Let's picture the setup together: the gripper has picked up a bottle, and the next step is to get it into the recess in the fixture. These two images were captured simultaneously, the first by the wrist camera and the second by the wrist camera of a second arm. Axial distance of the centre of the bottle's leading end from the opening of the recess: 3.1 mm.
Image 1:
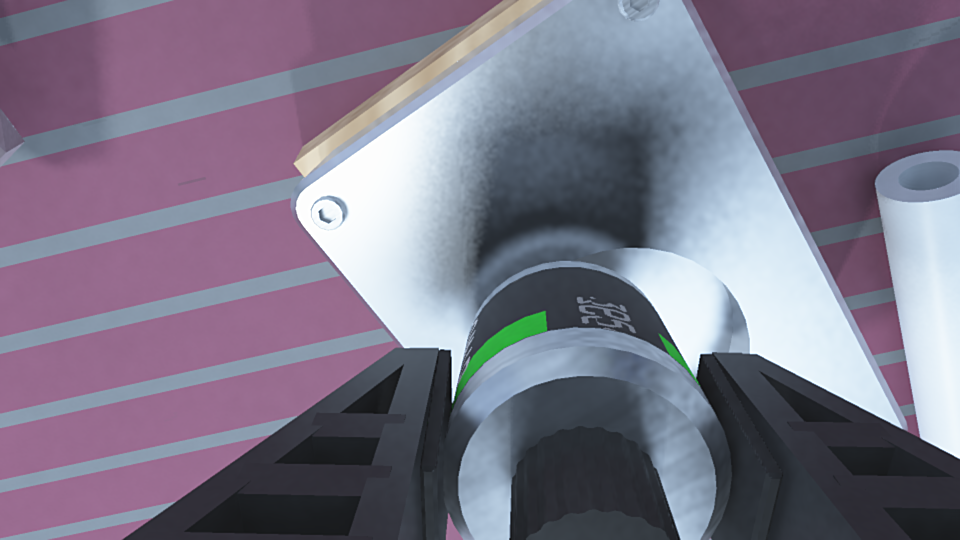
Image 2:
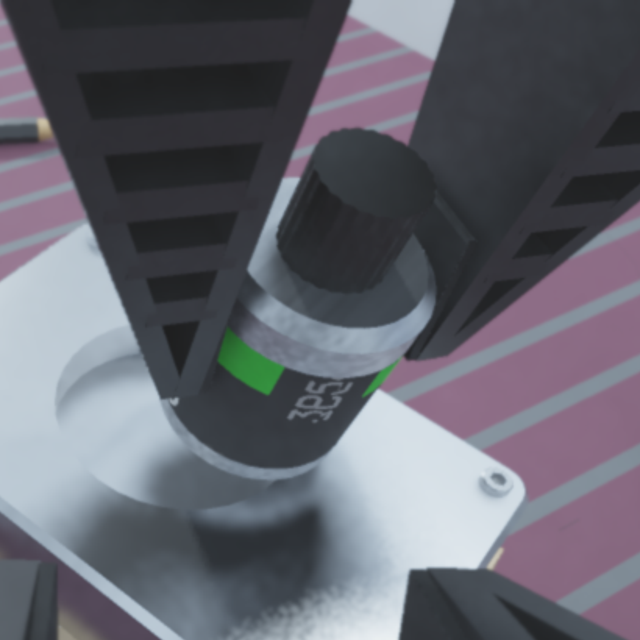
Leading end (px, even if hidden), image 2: (246, 404)
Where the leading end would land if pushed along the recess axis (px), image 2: (241, 417)
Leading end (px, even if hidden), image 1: (564, 351)

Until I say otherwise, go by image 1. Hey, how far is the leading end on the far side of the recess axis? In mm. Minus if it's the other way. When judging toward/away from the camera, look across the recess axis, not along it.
-6

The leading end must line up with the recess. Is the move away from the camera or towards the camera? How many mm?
Away, 6 mm
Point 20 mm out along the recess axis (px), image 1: (652, 450)
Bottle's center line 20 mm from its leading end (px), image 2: (293, 319)
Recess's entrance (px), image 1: (623, 363)
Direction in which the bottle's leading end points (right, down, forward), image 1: [0.07, -0.28, 0.96]
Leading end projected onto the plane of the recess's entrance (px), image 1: (562, 340)
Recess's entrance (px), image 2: (177, 407)
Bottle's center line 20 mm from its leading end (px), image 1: (575, 421)

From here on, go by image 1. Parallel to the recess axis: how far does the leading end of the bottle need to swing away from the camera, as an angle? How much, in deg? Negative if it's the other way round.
-7

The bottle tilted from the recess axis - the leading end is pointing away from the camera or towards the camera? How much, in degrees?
Away, 7°
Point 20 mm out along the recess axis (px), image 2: (201, 312)

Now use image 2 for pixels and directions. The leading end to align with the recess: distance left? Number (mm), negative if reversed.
10

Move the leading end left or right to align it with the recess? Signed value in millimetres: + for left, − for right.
10

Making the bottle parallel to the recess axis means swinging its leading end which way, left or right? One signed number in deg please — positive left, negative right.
-6

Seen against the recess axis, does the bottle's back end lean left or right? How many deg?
Right, 6°

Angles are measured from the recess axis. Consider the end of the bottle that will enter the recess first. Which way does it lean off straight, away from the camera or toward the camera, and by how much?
Away from the camera, 5°

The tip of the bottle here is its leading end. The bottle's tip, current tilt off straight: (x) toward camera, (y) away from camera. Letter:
y
